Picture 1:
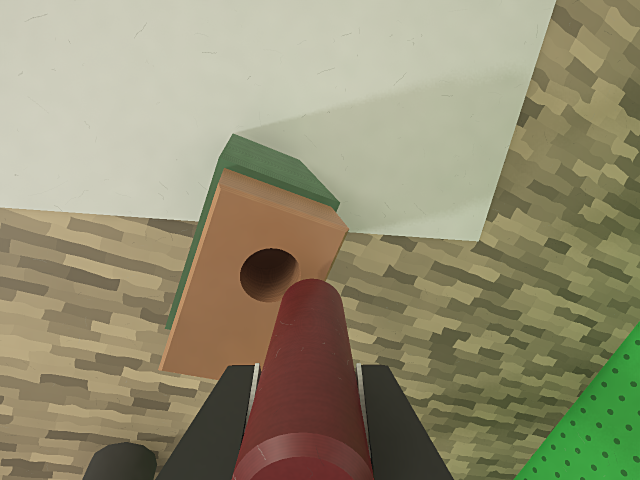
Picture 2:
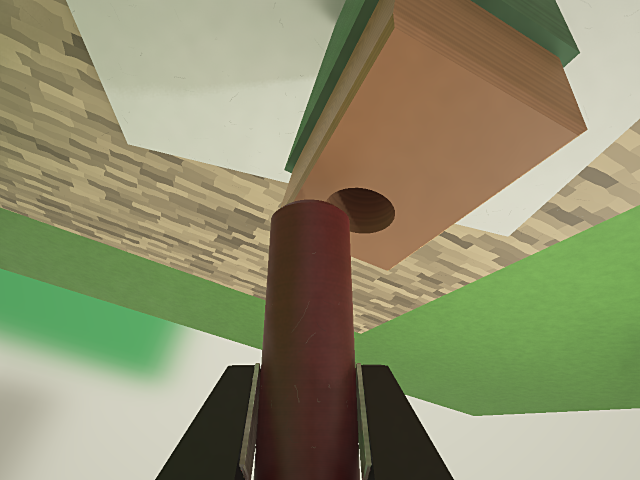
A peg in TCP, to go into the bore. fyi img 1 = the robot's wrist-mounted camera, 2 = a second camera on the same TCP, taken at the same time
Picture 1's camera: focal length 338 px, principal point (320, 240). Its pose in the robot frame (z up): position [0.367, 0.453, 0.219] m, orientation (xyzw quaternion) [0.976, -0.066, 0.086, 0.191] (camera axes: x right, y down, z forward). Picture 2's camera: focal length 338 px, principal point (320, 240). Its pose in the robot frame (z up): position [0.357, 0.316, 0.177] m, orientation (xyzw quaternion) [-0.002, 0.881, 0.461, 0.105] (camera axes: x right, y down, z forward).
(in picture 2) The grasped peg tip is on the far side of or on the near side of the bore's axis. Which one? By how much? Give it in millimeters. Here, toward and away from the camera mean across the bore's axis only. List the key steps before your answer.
Picture 2: leading end at (310, 216), bore at (359, 212)
Picture 1: leading end at (311, 306), bore at (270, 276)
Let g be the gap along the axis, d the offset away from picture 2's camera, and s the offset to the right in picture 2
s ≈ -13.6 mm
In picture 2 it looks 2.9 mm out along the axis: 0.77 g + 0.63 d + 0.05 s = 2.9
In picture 1 it looks 12.2 mm out along the axis: 0.46 g - 0.88 d - 0.13 s = 12.2
Solving: g = 10.1 mm, d = -6.6 mm
Answer: Near side, 6.6 mm
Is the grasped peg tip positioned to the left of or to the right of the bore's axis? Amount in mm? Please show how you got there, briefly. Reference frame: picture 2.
Leading end at (310, 216), bore at (359, 212)
Gap along the axis ≈ 10.1 mm
Pushed straight in, it lands at (317, 189)
Its miss has a component of 45.7 px left
Scale that way ≈ 3.35 px/mm
Offset = 45.7 / 3.35 = 13.6 mm
Answer: Left, 13.6 mm
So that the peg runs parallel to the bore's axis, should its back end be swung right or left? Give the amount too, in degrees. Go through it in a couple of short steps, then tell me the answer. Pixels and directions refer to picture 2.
Leading end at (310, 216)
50 mm back along its center line: (307, 422)
If it were straight, that would be at (257, 415)
The difference has a component of 49.1 px right
At about 4.92 px/mm, that's 49.1 / 4.92 = 10.0 mm
Its back end leans asin(10.0 / 50) = 12° that way, so its leading end points left
Answer: Left, 12 degrees
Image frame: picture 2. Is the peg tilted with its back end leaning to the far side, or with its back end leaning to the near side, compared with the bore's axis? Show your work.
If it were straight, the peg would be seen about 53° from end-on
It's seen about 61° from end-on
Its back end leans 61 - 53 = 8° to the far side, so its leading end points to the near side
Answer: Far side
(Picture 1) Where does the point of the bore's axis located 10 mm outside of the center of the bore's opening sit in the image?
(272, 290)
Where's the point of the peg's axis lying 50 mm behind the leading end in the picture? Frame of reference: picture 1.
(307, 406)
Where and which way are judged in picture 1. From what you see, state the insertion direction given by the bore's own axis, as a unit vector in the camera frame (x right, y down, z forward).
[-0.19, -0.36, 0.91]
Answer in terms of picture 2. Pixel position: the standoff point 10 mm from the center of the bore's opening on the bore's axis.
(354, 238)
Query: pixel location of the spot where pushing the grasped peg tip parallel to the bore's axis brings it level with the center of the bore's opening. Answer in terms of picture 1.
(307, 291)
